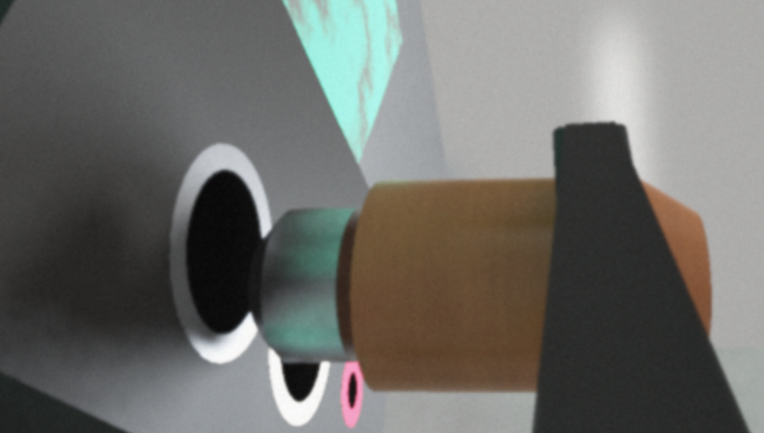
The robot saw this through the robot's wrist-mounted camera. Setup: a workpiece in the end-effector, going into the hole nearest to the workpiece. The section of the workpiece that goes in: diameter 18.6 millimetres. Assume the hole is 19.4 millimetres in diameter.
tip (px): (272, 284)
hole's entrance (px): (228, 250)
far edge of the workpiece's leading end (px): (292, 282)
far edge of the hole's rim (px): (262, 251)
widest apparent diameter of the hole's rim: 166 px
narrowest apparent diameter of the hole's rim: 77 px
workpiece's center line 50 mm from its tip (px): (681, 281)
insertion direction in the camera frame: [-1.00, 0.05, 0.06]
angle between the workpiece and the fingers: 87 degrees
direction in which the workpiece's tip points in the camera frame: [-1.00, 0.02, 0.08]
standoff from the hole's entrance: 3.1 mm
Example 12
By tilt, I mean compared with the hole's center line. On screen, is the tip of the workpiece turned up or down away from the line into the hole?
up
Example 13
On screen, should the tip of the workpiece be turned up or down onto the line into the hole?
down
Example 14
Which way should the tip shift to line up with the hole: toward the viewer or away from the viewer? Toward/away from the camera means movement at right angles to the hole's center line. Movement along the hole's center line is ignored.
toward
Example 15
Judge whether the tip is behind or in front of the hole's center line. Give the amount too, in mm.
behind, 5.2 mm
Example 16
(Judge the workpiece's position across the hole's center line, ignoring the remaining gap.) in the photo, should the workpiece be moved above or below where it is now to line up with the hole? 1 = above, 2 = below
1
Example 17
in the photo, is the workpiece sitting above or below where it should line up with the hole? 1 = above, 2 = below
2
